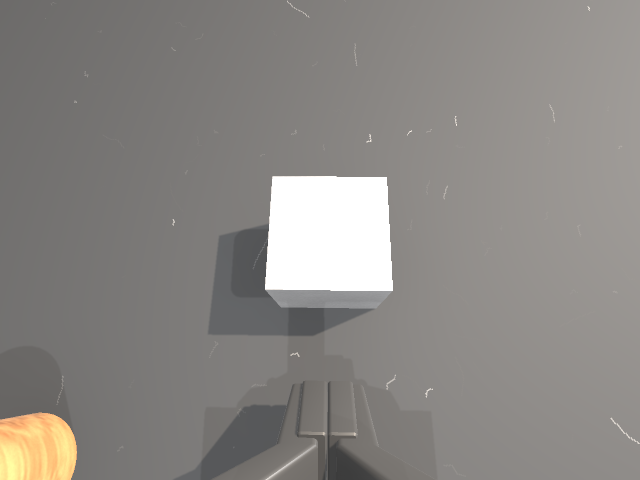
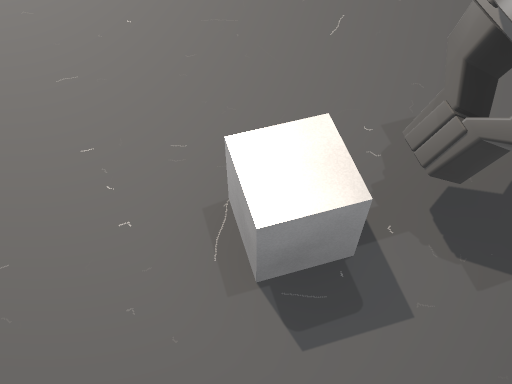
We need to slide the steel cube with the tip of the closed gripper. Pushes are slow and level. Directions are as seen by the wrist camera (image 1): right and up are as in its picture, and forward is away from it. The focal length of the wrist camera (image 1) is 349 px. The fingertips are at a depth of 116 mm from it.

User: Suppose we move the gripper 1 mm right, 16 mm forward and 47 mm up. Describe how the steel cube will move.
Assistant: It slides along with almost no turn.

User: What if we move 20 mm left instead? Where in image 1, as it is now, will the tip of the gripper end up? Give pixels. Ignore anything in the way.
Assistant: [265, 413]

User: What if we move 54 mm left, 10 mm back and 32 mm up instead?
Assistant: [151, 325]

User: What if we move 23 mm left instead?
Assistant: [256, 413]

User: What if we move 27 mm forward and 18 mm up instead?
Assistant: [326, 336]

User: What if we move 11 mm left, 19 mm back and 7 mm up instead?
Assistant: [289, 421]
